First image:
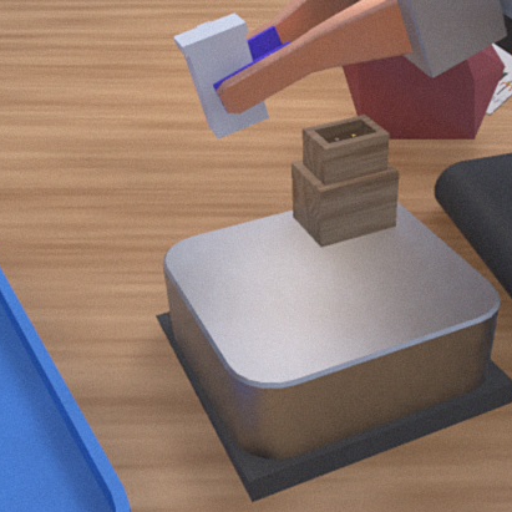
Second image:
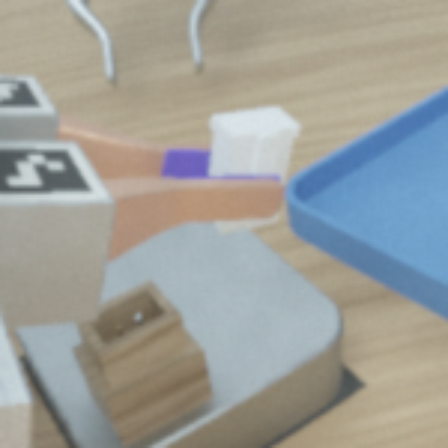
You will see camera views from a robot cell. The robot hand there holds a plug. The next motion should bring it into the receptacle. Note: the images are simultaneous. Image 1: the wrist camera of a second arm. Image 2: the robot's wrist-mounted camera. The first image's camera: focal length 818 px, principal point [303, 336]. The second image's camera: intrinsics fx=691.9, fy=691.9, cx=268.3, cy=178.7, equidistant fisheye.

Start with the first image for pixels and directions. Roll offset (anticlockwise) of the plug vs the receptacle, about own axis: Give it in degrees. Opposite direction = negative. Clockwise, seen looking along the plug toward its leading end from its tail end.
-4
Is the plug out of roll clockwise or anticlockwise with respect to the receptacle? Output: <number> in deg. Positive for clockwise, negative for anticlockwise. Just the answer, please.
4
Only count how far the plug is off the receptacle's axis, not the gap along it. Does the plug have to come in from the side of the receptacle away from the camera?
No
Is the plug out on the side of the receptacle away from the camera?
No
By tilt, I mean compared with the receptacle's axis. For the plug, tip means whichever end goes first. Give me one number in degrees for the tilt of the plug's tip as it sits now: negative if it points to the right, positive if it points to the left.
-13°
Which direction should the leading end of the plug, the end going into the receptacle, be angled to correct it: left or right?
left
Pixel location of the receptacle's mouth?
[345, 131]
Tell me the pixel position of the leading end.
[238, 123]
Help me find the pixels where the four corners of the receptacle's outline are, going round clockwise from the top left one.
[313, 130], [361, 119], [377, 132], [328, 143]
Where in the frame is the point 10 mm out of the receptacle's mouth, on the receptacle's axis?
[346, 87]
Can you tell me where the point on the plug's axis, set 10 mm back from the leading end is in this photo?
[224, 77]
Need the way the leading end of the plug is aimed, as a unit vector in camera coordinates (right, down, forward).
[0.24, 0.73, 0.64]
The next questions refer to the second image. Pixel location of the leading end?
[240, 218]
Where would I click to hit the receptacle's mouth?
[126, 316]
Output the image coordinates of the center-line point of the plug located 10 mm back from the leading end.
[247, 171]
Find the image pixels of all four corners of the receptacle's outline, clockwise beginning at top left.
[86, 318], [146, 289], [166, 313], [104, 345]
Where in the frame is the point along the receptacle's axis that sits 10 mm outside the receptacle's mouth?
[114, 274]
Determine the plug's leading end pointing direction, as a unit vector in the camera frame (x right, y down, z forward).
[-0.15, 0.84, 0.52]
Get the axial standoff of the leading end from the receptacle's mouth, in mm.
7.9
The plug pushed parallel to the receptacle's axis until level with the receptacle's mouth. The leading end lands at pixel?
[244, 251]
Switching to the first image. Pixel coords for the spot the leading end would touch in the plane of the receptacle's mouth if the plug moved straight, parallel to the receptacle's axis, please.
[241, 158]
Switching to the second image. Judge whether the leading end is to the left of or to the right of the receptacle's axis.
right
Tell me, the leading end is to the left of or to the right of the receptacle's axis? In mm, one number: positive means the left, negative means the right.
-23.1
